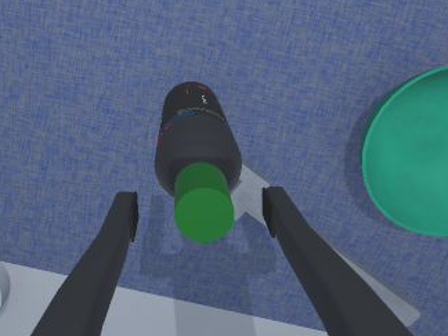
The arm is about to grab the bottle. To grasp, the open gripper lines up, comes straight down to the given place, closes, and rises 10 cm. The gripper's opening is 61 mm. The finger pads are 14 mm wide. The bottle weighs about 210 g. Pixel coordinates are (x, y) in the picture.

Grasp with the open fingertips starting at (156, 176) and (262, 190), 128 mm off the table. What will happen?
It's held firmly, and lifts cleanly.
